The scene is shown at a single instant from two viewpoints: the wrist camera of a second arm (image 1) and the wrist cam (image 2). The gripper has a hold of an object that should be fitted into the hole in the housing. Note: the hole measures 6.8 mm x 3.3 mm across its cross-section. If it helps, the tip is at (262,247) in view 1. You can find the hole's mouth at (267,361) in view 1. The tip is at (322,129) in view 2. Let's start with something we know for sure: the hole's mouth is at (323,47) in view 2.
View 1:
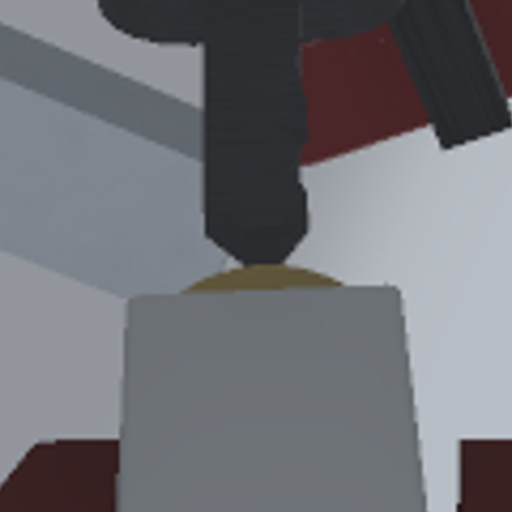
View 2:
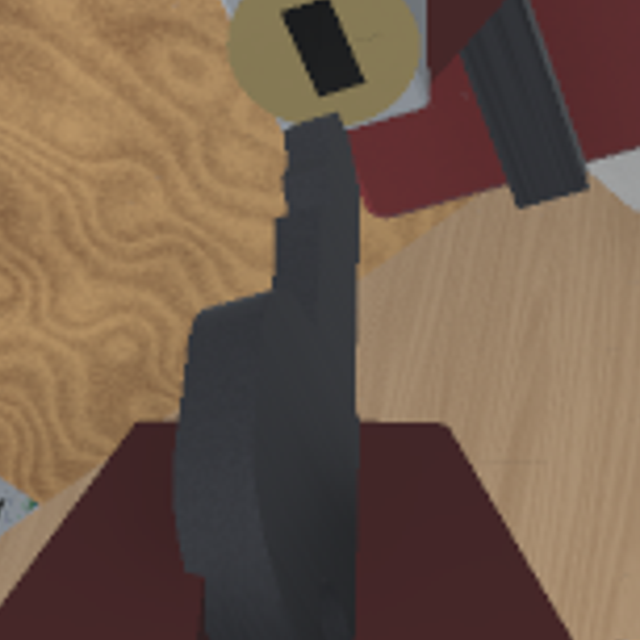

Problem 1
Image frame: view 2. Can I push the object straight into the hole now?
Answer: Yes. It's lined up and straight, so guide it straight in.
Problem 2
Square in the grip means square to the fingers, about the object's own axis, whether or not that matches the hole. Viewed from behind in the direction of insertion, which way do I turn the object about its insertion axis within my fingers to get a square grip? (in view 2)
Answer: Clockwise
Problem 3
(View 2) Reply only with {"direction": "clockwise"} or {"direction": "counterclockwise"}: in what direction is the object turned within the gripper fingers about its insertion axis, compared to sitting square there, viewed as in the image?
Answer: {"direction": "counterclockwise"}
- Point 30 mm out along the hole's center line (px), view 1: (254,41)
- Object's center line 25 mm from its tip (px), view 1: (252,4)
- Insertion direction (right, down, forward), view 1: [0.07, 0.63, -0.78]
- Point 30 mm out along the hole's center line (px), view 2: (307,360)
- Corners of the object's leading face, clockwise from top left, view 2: (295,123), (337,111), (348,135), (306,148)
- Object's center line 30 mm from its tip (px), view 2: (303,484)
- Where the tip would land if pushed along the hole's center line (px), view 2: (326,46)
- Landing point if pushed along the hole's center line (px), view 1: (267,359)
